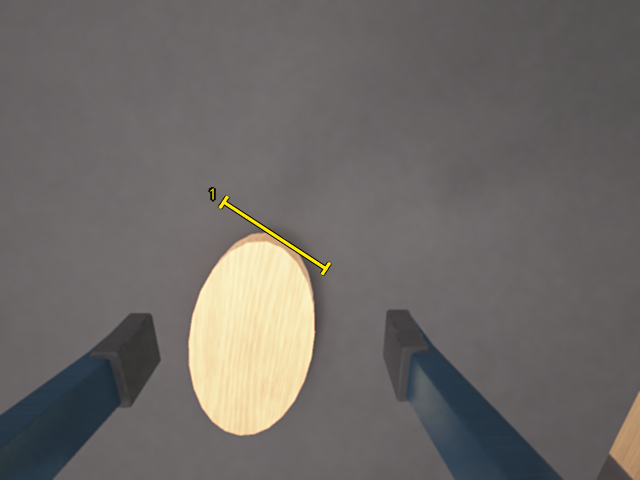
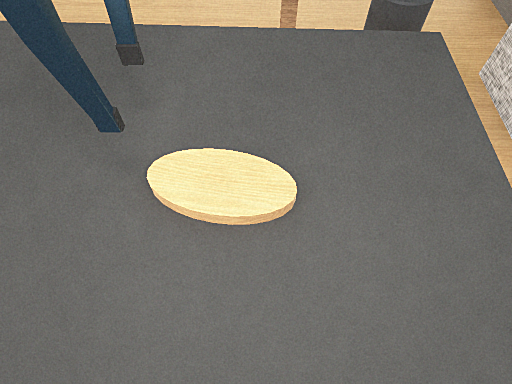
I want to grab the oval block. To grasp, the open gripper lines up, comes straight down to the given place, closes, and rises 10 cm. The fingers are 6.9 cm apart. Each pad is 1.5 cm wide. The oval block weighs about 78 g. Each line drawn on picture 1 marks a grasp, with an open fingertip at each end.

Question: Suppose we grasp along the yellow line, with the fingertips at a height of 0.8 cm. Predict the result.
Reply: It slips out as the fingers close.
